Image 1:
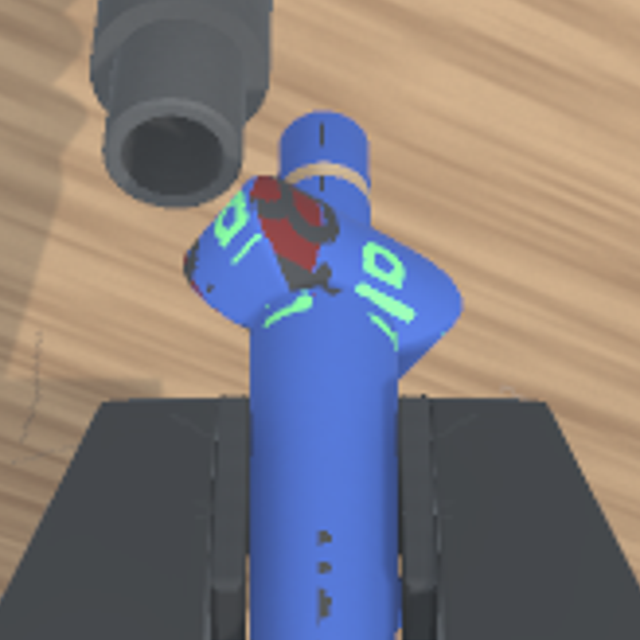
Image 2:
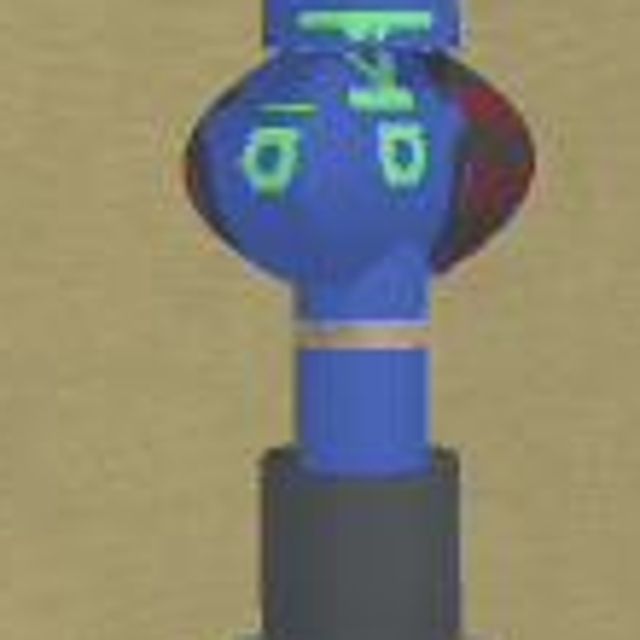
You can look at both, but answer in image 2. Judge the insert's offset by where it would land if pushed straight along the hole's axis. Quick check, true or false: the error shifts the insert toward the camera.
True
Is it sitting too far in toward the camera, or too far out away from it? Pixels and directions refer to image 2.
Too far in toward the camera
